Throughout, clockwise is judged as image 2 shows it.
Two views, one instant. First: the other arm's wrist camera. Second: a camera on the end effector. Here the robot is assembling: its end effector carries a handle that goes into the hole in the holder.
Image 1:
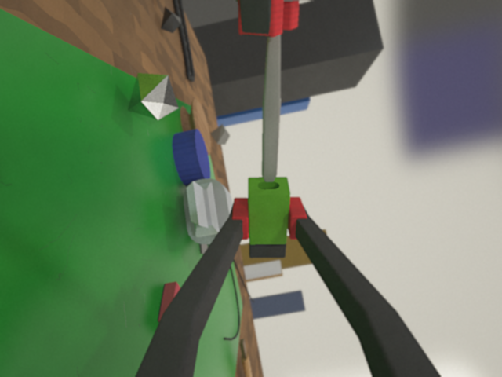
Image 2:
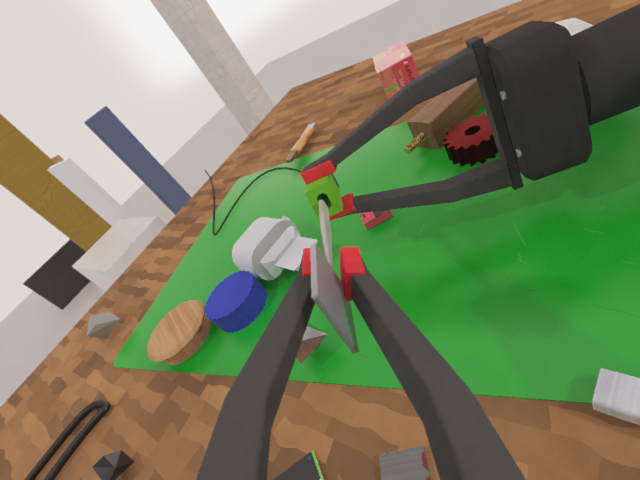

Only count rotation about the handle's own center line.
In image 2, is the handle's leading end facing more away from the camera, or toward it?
away
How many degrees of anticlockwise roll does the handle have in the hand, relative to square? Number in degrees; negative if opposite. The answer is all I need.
+30
